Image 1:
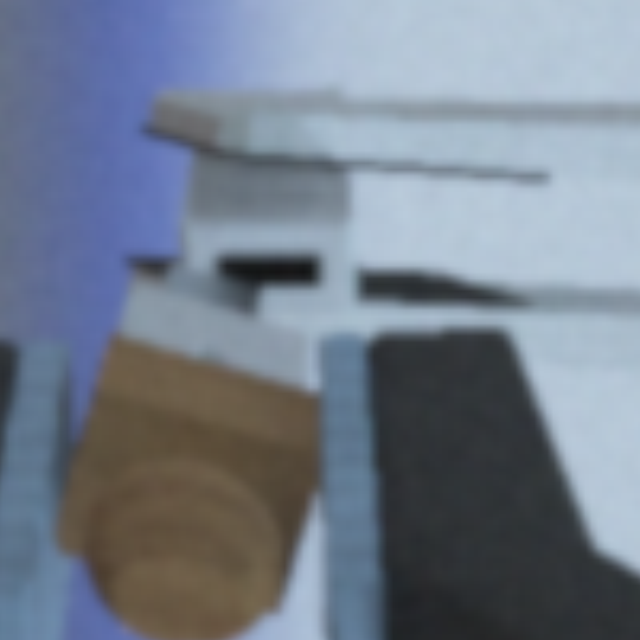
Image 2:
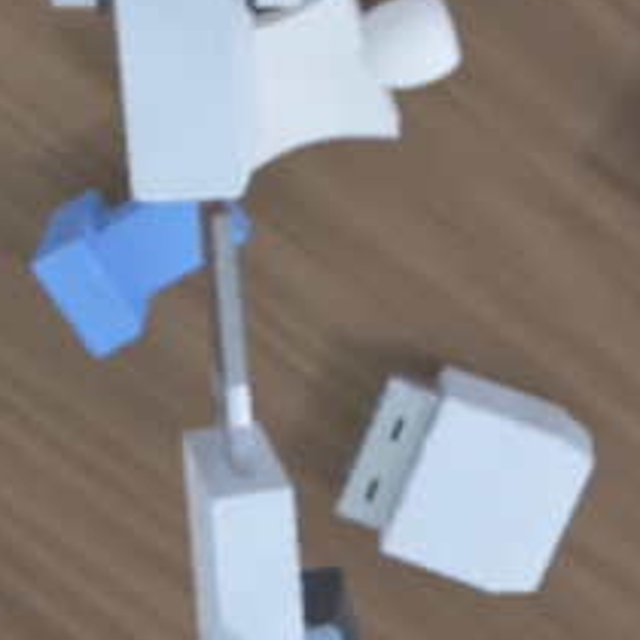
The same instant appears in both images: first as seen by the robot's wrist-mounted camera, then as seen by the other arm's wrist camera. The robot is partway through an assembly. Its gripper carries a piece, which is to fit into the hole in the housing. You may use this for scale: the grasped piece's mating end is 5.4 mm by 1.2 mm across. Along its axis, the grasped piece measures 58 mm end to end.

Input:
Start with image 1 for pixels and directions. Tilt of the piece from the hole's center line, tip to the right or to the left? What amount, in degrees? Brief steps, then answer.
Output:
Tip at [213, 284]
50 mm back along its center line: [184, 542]
If it were straight, that would be at [184, 542]
The difference has a component of 0.0 px to the left
At about 23.94 px/mm, that's 0.0 / 23.94 = 0.0 mm
Its rear end leans asin(0.0 / 50) = 0° that way
=> 0°

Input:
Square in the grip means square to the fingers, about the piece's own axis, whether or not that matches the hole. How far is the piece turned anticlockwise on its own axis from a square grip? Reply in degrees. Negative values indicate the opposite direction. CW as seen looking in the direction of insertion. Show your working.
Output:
Across its tip, its midline runs from [169, 271] to [258, 297]
Square in the fingers, that would run from [167, 285] to [260, 283]
So it's rolled about 18° clockwise
=> -18

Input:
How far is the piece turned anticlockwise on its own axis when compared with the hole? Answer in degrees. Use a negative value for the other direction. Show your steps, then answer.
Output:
Across its tip, its midline runs from [169, 271] to [258, 297]
Matched to the hole, that would run from [167, 285] to [260, 283]
So it's rolled about 18° clockwise
=> -18
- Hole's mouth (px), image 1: [268, 271]
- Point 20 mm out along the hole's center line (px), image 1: [265, 352]
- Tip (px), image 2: [214, 201]
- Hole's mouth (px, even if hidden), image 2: [200, 174]
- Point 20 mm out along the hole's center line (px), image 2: [228, 511]
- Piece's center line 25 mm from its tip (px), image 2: [247, 608]
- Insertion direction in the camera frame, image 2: [-0.08, -0.99, -0.12]
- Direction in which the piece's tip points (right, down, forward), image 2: [-0.08, -0.99, -0.12]
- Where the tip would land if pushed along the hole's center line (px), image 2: [210, 158]
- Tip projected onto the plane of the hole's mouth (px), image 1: [215, 274]
